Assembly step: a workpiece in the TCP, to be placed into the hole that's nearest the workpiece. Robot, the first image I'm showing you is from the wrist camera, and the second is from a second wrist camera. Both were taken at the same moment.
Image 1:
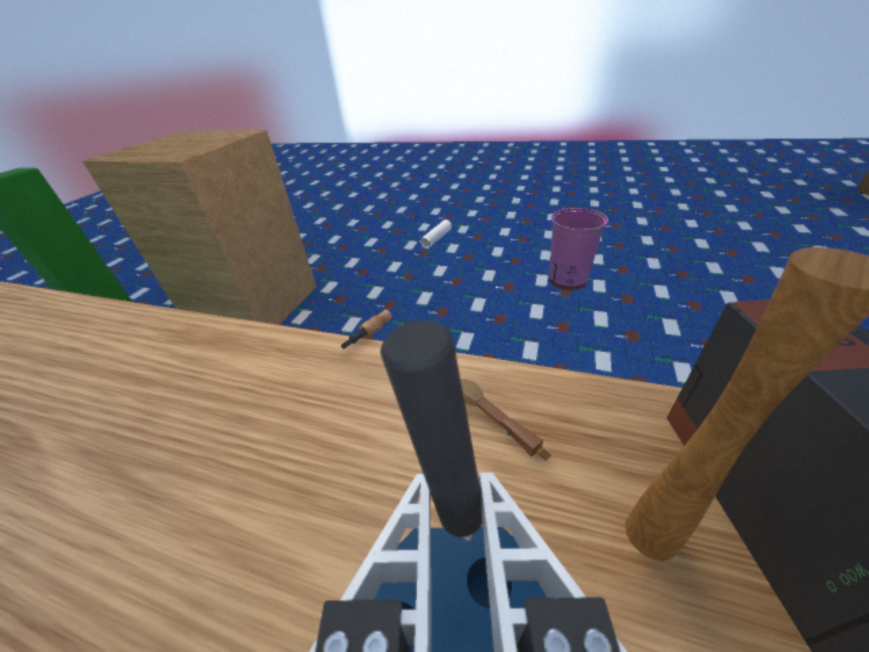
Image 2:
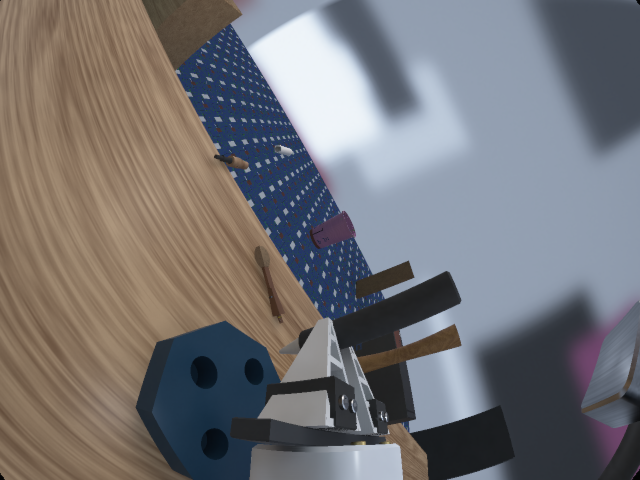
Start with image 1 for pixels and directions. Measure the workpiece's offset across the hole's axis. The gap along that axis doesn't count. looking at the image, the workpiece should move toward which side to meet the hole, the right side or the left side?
the right side
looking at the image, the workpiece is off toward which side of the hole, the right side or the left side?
the left side
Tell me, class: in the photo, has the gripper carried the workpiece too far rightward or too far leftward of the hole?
It has carried it too far leftward.
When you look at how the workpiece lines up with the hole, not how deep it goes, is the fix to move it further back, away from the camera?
No
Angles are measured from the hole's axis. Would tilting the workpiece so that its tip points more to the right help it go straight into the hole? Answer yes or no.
no
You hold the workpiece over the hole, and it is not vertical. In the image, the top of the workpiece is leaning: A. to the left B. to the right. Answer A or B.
A
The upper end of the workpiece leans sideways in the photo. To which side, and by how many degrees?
Left, 6°
